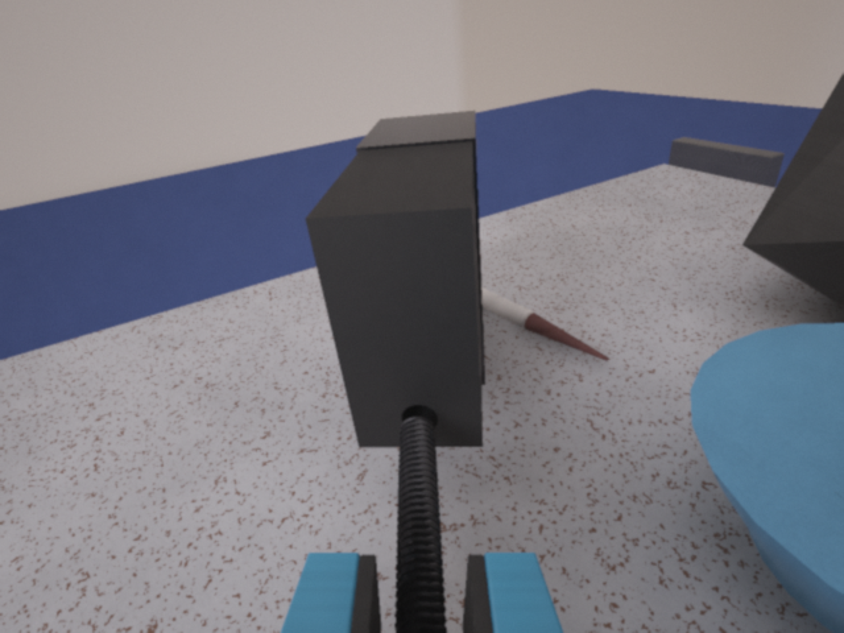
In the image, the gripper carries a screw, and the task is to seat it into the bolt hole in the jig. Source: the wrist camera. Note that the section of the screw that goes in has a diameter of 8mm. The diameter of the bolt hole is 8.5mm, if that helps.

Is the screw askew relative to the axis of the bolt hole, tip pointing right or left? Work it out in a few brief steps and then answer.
Tip at (417, 428)
30 mm back along its center line: (419, 555)
If it were straight, that would be at (399, 556)
The difference has a component of 19.2 px right
At about 5.92 px/mm, that's 19.2 / 5.92 = 3.2 mm
Its back end leans asin(3.2 / 30) = 6° that way, so its tip points left
Final answer: left
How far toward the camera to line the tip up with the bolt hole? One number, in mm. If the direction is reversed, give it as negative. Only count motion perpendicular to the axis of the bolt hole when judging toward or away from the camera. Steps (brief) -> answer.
Tip at (417, 428), bolt hole at (419, 418)
Gap along the axis ≈ 4.2 mm
Pushed straight in, it lands at (418, 415)
Its miss has a component of 3.1 px toward the camera
Scale that way ≈ 3.21 px/mm
Offset = 3.1 / 3.21 = 1.0 mm
Final answer: -1.0
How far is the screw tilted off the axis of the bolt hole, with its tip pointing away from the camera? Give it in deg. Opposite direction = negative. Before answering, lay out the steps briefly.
Tip at (417, 428)
30 mm back along its center line: (419, 555)
If it were straight, that would be at (399, 556)
The difference has a component of 3.2 px toward the camera
At about 3.45 px/mm, that's 3.2 / 3.45 = 0.9 mm
Its back end leans asin(0.9 / 30) = 2° that way, so its tip points away from the camera
Final answer: 2
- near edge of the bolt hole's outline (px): (421, 405)
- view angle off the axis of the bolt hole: 44°
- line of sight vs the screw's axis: 44°
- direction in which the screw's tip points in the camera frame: [-0.02, -0.51, 0.86]
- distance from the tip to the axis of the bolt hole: 1.0 mm
